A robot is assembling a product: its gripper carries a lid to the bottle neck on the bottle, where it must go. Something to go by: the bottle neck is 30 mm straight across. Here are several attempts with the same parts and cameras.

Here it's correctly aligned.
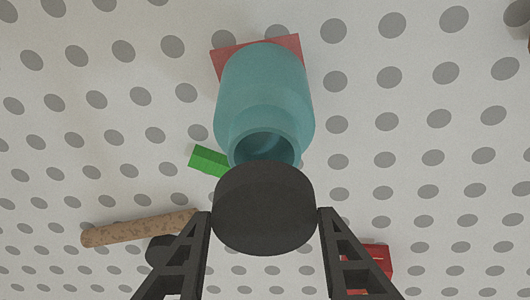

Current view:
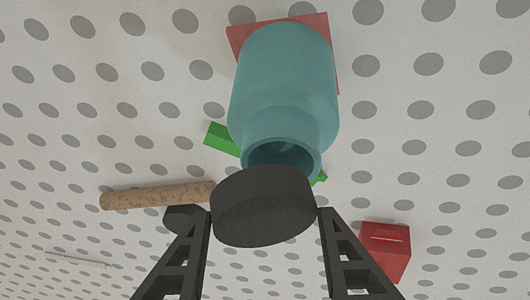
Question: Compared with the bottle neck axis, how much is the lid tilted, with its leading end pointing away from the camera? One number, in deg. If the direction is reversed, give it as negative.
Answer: -4.2
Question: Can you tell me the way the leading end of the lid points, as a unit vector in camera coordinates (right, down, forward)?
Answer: [-0.19, -0.76, 0.62]

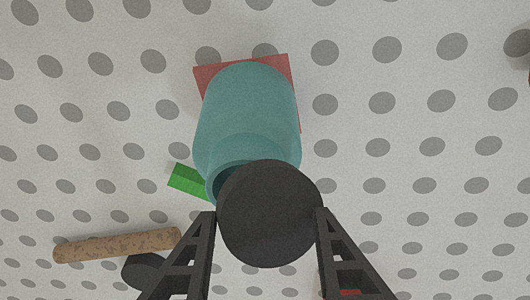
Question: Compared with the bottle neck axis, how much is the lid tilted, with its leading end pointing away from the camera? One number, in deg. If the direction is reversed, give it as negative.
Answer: 24.7
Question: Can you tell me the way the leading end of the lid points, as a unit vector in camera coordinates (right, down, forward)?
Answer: [-0.23, -0.21, 0.95]

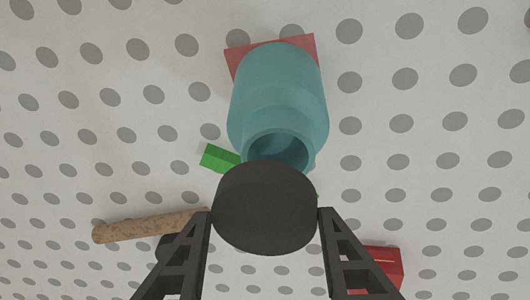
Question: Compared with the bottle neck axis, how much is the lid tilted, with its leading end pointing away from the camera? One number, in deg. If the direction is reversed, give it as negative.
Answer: -0.9
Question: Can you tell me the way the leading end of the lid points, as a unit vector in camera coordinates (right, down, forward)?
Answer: [0.12, -0.61, 0.78]

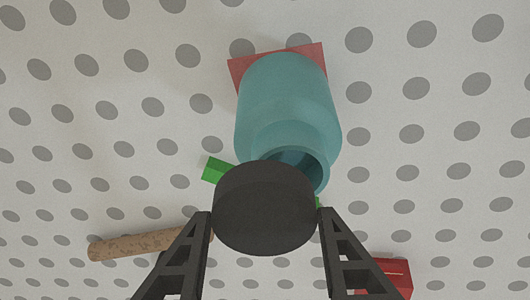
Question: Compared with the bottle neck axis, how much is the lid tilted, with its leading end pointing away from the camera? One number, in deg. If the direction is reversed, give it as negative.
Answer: 0.0
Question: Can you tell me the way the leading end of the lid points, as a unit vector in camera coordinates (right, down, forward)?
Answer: [0.00, -0.60, 0.80]

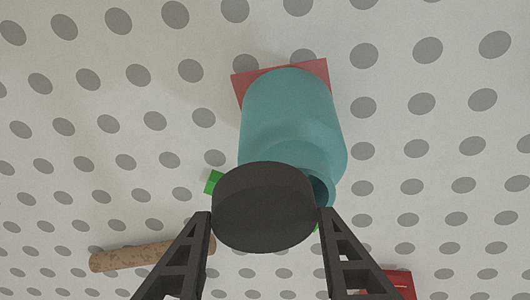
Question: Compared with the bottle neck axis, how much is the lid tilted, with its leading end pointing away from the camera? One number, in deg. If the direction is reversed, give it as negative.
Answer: -4.7
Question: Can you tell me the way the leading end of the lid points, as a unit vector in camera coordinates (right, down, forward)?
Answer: [-0.07, -0.66, 0.75]

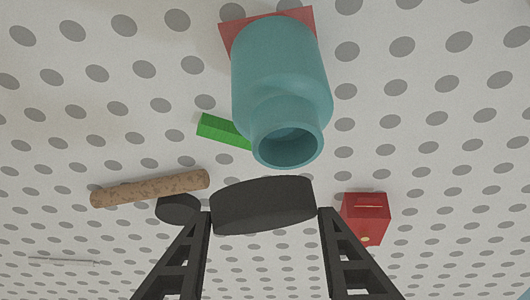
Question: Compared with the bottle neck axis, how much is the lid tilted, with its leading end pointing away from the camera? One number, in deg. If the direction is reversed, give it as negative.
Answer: -21.5
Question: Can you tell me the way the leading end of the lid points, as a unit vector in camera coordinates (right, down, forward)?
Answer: [-0.18, -0.93, 0.33]
